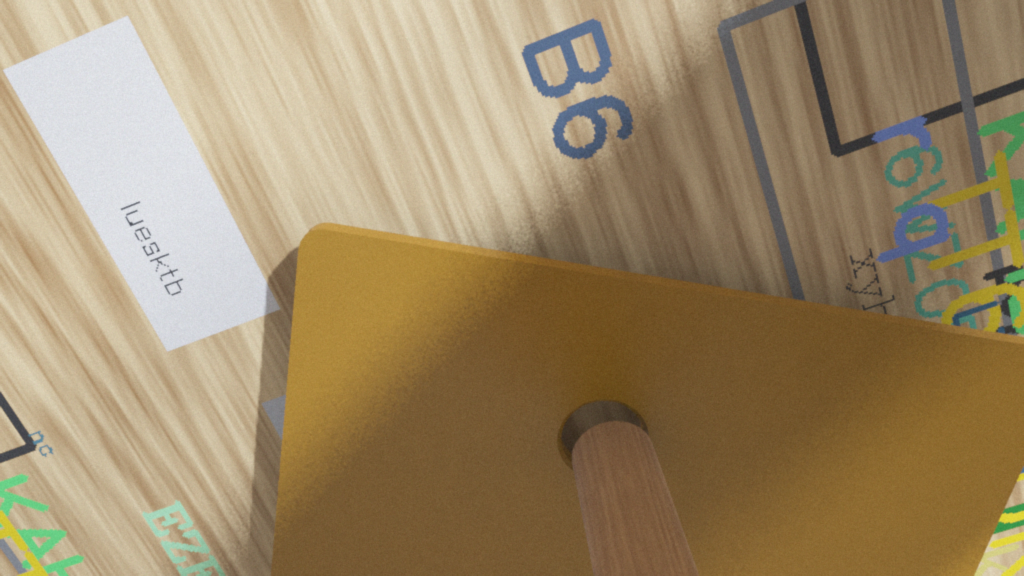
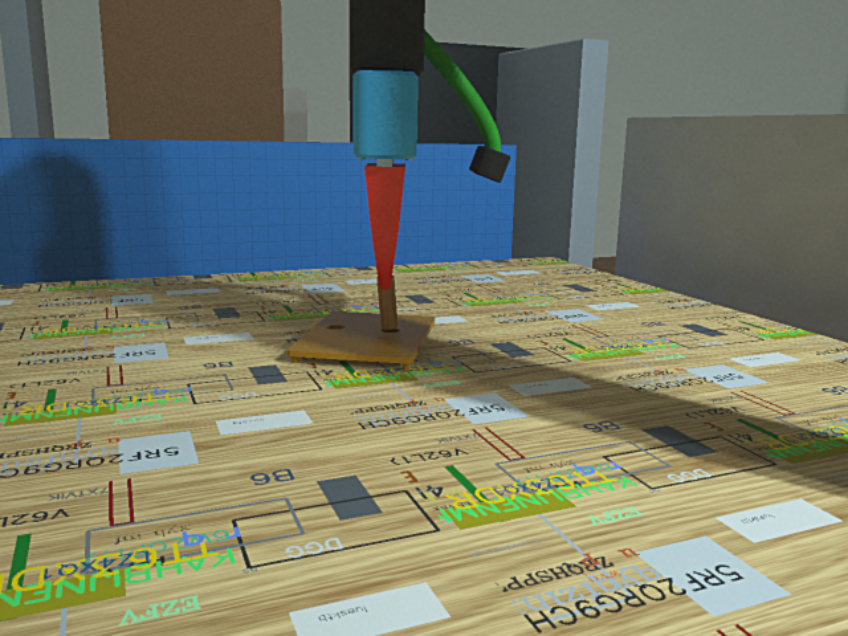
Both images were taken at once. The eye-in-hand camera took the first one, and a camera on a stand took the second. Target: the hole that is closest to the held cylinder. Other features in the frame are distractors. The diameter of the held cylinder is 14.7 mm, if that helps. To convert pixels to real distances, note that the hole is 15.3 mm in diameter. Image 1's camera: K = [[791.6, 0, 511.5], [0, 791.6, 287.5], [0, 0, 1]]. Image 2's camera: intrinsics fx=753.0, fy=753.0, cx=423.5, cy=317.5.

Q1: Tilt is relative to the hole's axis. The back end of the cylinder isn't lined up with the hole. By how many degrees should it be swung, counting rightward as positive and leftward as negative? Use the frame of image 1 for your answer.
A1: -2°
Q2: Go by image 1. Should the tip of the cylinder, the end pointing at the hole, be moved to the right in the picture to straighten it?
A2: Yes
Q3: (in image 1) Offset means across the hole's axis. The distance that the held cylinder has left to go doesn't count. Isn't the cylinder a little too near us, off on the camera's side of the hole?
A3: No
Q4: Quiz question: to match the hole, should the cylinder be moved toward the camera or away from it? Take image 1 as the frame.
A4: Toward it
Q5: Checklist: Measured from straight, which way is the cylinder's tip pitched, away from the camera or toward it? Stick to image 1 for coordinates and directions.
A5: The tip is pitched 5° toward the camera.
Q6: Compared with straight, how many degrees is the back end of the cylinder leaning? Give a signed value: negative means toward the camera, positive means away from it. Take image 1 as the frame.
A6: +5°
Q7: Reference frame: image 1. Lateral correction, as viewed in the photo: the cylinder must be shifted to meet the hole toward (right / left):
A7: Left
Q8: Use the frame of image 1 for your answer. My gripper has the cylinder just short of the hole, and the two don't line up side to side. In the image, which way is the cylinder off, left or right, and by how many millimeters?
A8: Right, 1.1 mm
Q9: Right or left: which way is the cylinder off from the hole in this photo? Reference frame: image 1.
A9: It's off to the right.
